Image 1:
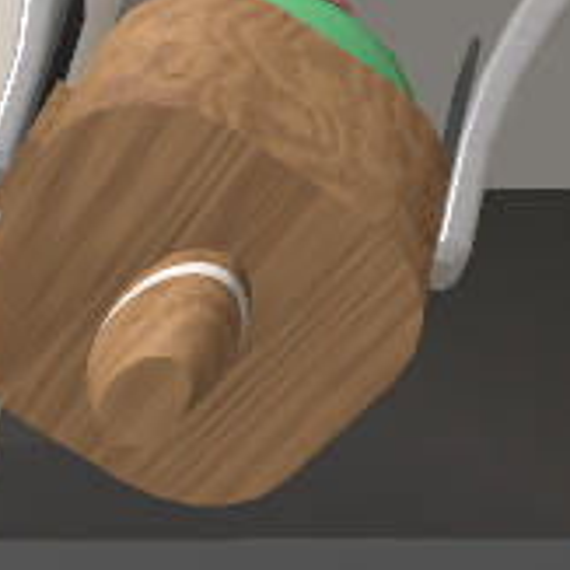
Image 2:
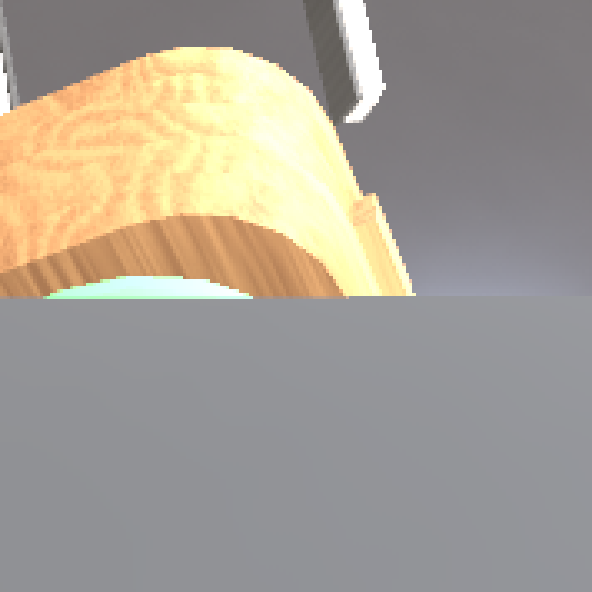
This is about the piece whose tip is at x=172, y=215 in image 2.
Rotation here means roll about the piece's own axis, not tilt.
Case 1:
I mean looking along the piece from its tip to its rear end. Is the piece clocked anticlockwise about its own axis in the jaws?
No
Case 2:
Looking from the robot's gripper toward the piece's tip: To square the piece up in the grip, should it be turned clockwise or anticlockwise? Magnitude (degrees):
Clockwise, 24°
